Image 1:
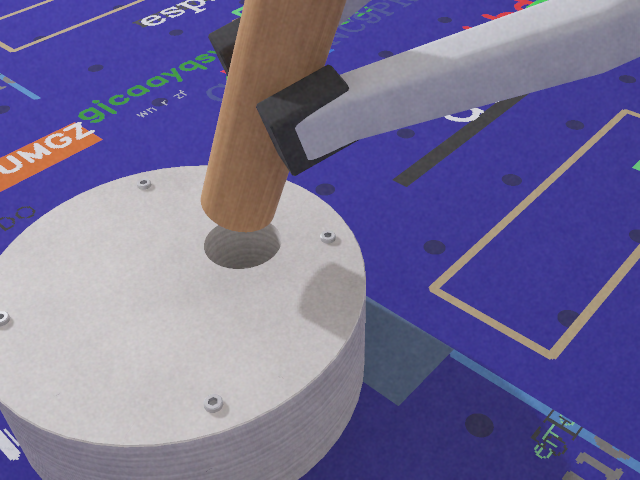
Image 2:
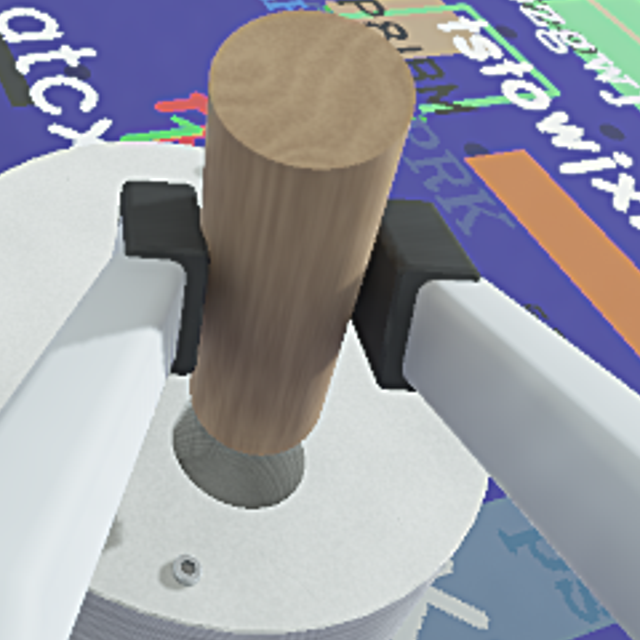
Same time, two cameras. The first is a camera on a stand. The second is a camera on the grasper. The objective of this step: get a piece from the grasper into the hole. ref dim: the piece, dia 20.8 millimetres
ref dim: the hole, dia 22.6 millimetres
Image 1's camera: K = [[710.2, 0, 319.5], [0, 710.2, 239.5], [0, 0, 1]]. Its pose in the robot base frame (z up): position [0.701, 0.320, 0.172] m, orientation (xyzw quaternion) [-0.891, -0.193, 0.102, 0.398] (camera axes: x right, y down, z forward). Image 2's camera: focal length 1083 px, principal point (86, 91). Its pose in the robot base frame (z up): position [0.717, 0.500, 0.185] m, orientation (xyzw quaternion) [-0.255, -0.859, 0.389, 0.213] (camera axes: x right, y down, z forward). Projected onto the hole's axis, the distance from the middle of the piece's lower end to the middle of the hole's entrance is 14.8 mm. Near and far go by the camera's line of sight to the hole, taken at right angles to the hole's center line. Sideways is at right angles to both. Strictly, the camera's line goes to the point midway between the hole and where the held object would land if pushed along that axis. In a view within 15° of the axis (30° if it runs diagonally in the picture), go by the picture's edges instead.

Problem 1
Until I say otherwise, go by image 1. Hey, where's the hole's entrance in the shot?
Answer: (242, 242)
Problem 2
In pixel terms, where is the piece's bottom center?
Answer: (238, 204)
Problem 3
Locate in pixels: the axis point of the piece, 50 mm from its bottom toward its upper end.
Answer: (281, 50)
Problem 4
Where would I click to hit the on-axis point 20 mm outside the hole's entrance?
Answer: (235, 187)
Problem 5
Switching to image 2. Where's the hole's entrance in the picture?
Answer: (238, 445)
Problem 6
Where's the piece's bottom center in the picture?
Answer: (256, 389)
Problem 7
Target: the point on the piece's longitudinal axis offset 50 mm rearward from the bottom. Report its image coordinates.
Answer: (286, 220)
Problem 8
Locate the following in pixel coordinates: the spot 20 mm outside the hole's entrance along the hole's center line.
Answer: (271, 370)
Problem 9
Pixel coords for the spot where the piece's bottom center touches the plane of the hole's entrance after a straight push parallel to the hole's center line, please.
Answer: (232, 444)
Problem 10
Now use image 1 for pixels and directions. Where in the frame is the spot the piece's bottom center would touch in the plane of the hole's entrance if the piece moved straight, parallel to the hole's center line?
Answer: (243, 244)
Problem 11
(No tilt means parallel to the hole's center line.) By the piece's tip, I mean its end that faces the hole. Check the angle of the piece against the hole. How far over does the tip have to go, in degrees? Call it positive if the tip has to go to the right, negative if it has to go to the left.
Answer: +16°
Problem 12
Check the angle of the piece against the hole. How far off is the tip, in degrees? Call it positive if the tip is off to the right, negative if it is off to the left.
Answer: -16°
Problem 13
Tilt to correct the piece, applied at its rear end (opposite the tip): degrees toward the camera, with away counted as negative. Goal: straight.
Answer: -8°
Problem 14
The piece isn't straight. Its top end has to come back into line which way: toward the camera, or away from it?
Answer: away
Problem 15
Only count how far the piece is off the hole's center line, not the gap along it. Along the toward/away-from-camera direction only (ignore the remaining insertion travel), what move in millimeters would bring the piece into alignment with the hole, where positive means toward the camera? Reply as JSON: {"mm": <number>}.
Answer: {"mm": -1.0}
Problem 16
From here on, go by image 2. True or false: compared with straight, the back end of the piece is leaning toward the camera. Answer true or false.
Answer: true
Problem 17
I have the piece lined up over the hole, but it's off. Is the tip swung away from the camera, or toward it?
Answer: Away from the camera.
